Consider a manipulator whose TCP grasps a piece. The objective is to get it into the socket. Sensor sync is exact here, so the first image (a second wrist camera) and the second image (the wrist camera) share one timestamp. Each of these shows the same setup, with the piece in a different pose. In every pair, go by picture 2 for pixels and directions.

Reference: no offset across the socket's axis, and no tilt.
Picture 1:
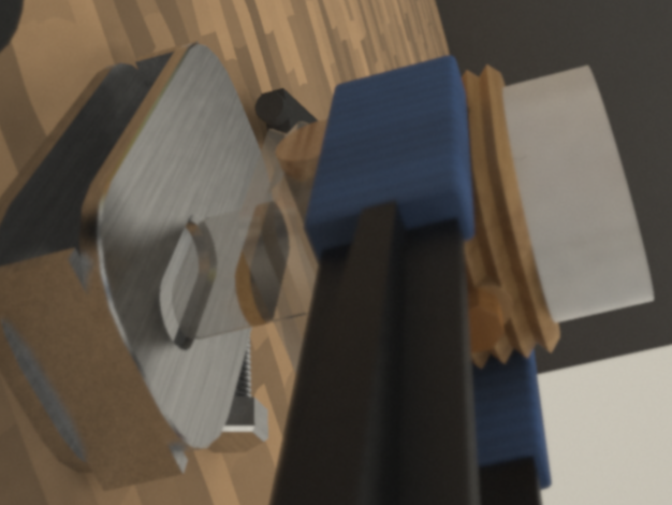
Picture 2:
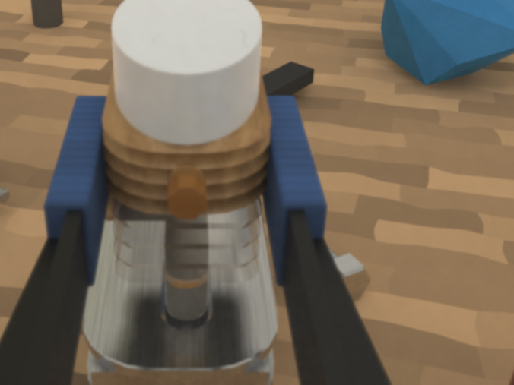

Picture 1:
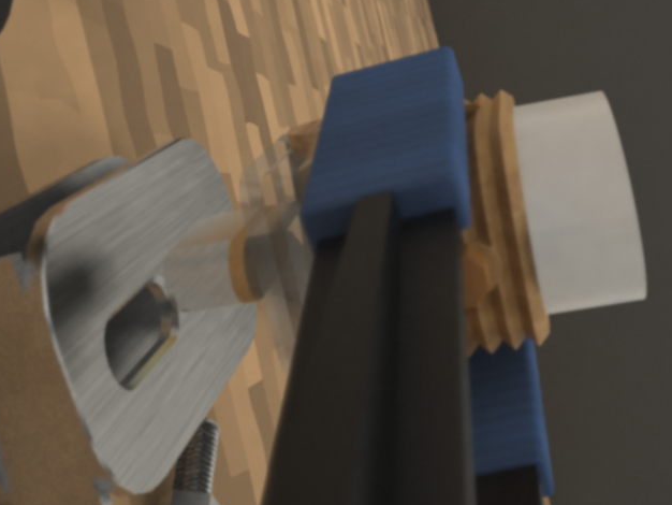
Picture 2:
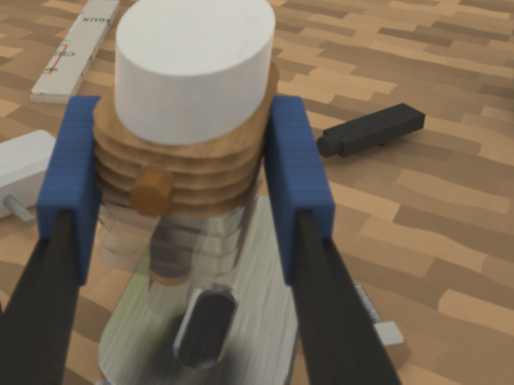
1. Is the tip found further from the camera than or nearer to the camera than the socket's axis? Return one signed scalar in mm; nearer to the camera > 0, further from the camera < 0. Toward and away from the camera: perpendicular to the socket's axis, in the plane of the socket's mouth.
-4.0
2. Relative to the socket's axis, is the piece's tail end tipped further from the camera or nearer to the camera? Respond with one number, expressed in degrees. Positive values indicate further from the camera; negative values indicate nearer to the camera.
-1
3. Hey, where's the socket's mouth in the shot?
[207, 323]
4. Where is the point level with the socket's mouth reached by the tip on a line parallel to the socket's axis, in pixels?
[177, 311]

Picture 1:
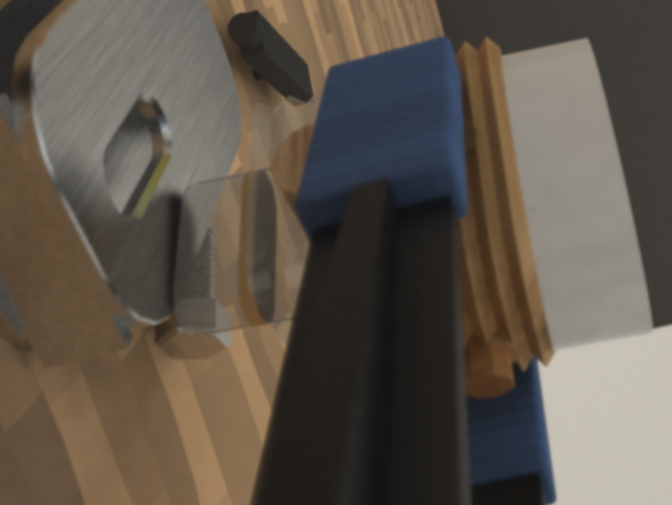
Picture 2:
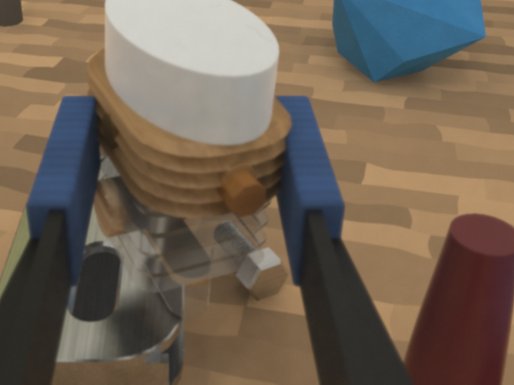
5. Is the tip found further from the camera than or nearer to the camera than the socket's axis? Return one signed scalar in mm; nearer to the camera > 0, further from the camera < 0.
3.2
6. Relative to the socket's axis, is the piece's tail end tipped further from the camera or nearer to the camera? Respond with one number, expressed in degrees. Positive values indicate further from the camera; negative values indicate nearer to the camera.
-1
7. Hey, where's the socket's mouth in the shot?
[97, 278]
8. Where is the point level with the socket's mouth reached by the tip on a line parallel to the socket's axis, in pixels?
[173, 282]

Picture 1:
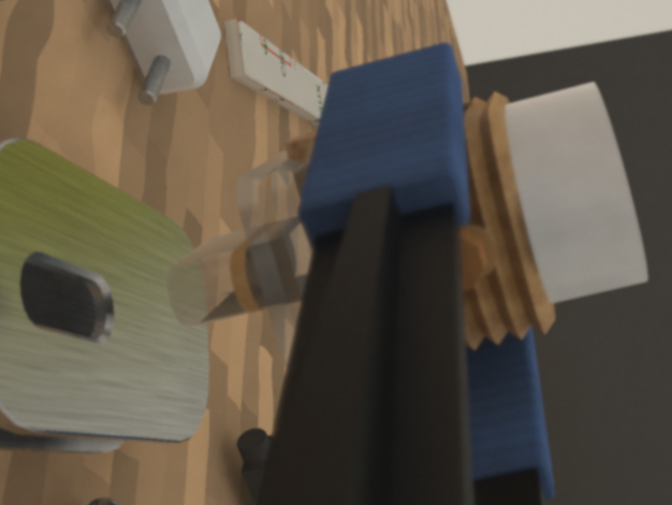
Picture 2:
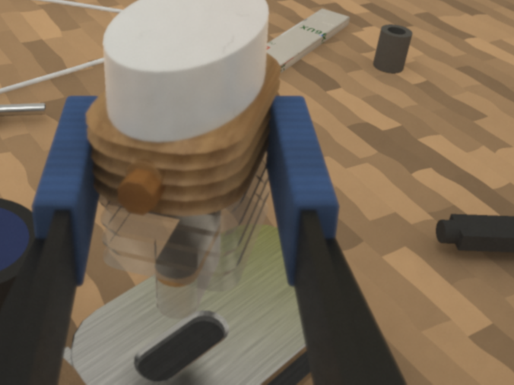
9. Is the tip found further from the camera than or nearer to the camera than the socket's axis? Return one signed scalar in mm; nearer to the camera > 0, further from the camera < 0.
0.0
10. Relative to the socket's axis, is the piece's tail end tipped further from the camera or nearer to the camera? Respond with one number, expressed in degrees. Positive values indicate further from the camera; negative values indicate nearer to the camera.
2
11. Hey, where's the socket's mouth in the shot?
[182, 344]
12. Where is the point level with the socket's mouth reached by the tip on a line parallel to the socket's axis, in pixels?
[182, 344]

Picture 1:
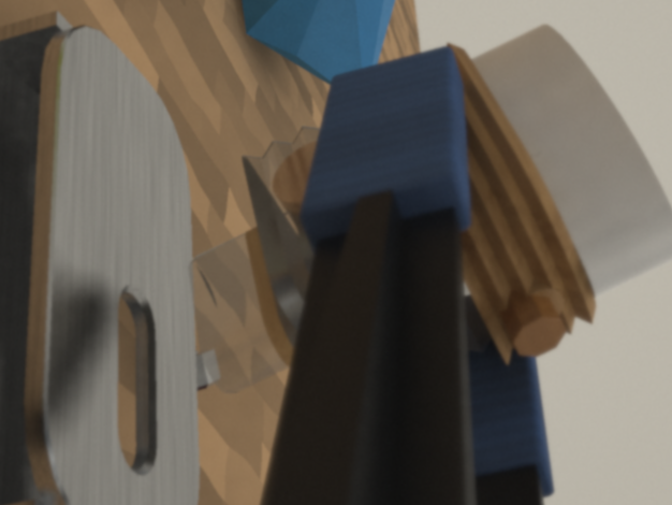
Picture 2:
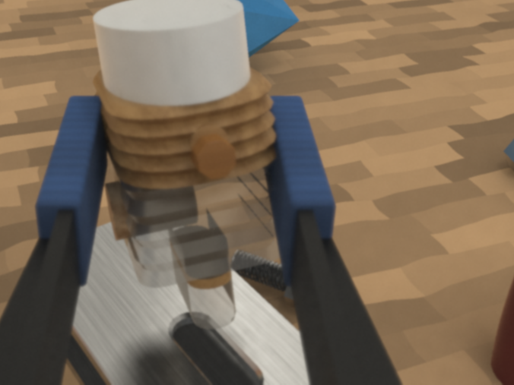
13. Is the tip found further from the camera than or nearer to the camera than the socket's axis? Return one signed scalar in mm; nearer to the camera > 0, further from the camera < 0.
-6.2
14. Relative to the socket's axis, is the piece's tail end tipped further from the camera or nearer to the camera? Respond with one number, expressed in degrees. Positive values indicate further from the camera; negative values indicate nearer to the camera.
11
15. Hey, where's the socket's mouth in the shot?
[214, 352]
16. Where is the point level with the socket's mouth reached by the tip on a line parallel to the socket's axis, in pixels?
[204, 333]
